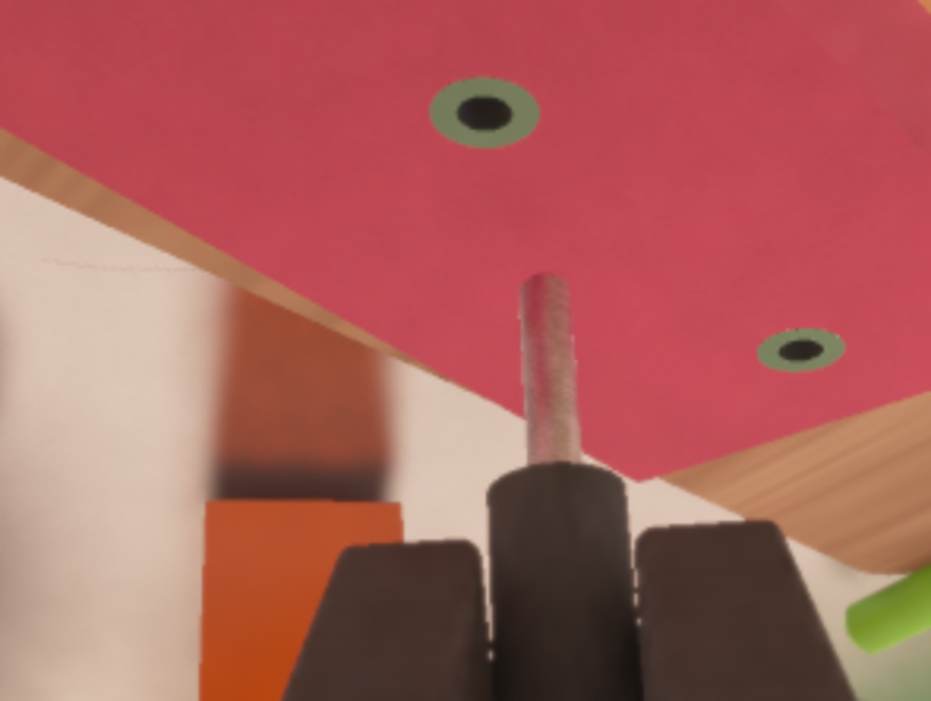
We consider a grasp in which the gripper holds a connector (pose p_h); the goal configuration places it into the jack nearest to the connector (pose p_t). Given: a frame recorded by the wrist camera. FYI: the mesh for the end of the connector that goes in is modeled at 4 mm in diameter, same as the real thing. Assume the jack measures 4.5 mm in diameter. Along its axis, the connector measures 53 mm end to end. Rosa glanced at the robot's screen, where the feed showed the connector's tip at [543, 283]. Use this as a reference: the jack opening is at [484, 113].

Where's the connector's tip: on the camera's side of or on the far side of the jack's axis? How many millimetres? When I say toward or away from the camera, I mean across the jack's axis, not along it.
Far side, 3.8 mm

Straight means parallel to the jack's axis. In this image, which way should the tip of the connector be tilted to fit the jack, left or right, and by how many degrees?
Right, 3.0 degrees

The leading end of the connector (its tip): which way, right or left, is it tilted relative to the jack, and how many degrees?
Left, 3.0°

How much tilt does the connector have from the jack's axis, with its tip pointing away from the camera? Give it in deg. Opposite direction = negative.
1.2

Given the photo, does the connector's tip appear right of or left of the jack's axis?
Right

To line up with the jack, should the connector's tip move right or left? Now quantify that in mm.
Left, 4.9 mm
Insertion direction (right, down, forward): [0.02, -0.87, 0.49]
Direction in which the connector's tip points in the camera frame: [-0.03, -0.86, 0.51]
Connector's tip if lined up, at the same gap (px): [480, 255]
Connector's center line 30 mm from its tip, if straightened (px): [542, 657]
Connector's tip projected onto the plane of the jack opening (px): [544, 143]
